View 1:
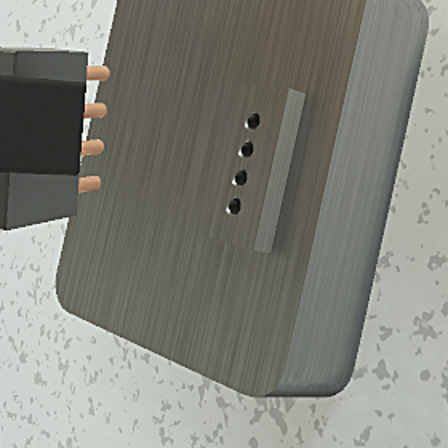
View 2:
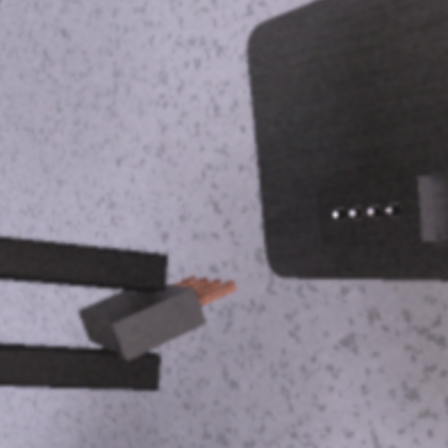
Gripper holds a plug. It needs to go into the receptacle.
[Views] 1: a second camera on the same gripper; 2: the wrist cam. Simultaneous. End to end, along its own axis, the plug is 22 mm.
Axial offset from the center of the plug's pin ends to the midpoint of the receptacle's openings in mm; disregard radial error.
41 mm

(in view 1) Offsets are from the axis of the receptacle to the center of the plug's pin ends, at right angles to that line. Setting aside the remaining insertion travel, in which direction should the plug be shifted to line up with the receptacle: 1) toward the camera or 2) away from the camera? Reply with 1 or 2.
2

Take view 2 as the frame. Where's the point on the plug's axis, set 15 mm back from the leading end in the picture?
(136, 317)

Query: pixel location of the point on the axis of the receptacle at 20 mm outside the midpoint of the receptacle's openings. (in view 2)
(298, 216)

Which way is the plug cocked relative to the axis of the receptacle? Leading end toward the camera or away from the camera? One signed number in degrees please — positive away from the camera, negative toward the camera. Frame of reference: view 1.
17

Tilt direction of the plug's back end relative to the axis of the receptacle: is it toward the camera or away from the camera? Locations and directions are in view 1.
Toward

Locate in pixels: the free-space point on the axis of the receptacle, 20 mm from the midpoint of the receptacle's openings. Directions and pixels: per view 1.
(161, 143)

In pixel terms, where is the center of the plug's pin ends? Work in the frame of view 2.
(213, 282)

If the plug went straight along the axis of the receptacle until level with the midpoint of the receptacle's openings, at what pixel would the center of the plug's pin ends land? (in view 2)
(368, 261)

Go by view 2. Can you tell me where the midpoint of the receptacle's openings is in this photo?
(366, 212)

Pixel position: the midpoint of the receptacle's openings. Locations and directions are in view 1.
(243, 163)

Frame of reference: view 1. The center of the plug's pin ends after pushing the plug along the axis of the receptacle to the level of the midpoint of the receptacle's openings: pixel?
(288, 174)

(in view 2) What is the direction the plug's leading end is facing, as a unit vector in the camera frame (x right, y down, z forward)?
[0.86, -0.41, 0.31]

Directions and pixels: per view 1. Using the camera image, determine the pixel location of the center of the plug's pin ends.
(99, 128)

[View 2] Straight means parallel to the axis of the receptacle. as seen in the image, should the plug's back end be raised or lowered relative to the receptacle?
it should be raised.

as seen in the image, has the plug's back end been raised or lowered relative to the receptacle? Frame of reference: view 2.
it's been lowered.
